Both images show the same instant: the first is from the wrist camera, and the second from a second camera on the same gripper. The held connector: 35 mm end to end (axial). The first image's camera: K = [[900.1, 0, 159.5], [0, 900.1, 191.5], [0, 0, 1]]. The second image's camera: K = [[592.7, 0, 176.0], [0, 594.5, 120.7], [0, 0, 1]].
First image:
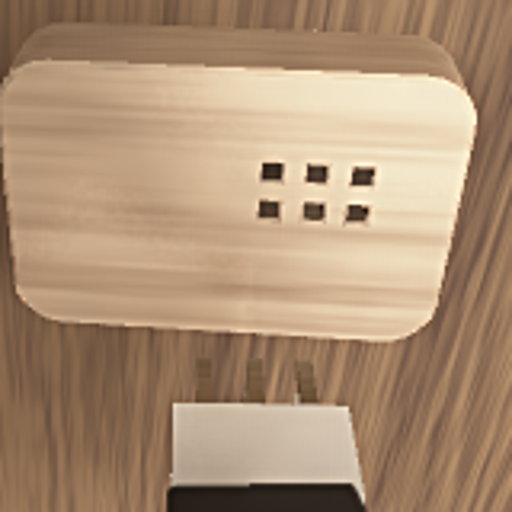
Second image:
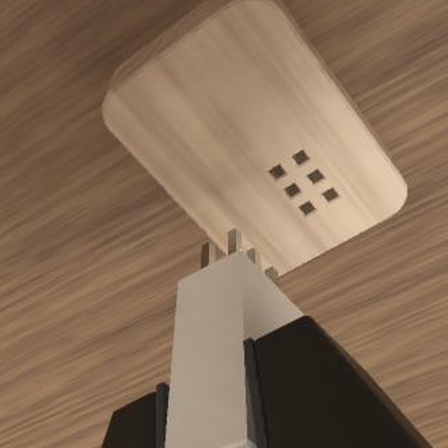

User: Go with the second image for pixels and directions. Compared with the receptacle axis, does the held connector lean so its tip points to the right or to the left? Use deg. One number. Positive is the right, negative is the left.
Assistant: 2

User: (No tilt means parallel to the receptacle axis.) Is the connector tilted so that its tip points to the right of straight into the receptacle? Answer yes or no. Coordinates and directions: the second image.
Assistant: yes

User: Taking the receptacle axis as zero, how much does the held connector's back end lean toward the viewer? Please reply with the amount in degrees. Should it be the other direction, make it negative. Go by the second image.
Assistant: -5

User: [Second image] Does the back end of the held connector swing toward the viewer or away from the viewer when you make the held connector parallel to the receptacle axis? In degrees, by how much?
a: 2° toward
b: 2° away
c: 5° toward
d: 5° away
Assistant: c
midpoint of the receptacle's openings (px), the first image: (315, 194)
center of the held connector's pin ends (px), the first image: (252, 380)
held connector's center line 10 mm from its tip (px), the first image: (258, 461)
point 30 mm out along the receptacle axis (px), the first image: (336, 381)
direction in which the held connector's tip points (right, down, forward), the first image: [0.03, -0.60, 0.80]
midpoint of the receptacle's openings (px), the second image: (304, 184)
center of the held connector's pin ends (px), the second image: (240, 258)
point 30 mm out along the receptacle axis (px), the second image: (335, 303)
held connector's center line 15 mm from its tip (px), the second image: (242, 338)
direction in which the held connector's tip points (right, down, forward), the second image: [0.06, -0.54, 0.84]
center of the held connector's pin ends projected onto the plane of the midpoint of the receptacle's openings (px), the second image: (235, 190)
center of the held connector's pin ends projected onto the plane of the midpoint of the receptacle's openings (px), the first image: (251, 268)
